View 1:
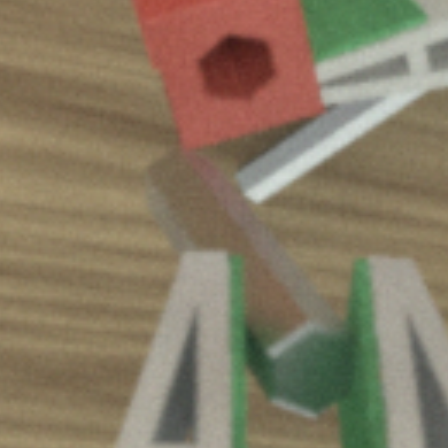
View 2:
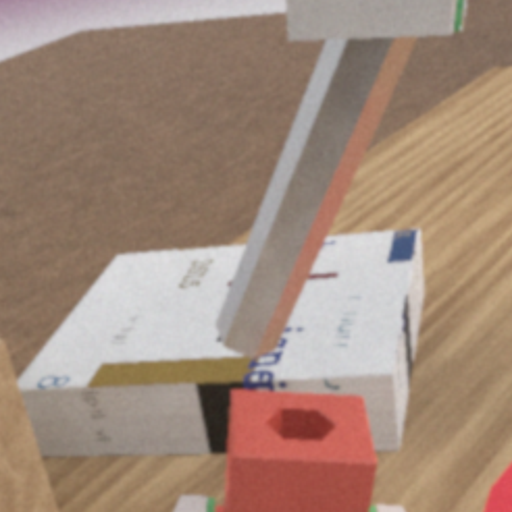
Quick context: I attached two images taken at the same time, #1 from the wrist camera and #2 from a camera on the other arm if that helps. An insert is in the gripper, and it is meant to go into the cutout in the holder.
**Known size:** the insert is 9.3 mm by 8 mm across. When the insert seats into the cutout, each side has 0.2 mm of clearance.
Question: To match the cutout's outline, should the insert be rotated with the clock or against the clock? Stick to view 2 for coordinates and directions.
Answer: against
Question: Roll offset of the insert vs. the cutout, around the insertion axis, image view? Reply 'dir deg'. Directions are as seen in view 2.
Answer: cw 13
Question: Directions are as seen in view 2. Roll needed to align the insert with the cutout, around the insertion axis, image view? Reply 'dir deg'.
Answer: ccw 13
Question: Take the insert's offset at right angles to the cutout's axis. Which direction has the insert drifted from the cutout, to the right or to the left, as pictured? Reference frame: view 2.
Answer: It has drifted to the left.
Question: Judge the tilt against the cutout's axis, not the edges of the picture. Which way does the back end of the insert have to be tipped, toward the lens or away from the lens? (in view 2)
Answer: Away from the lens
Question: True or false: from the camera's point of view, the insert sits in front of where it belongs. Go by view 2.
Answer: False
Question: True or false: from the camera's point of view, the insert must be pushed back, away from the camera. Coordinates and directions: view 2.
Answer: False
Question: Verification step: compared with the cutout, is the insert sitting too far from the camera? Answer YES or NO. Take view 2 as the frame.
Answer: YES
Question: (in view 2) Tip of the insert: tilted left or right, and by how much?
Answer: Left by 16°
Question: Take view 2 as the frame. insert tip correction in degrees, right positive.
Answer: 16
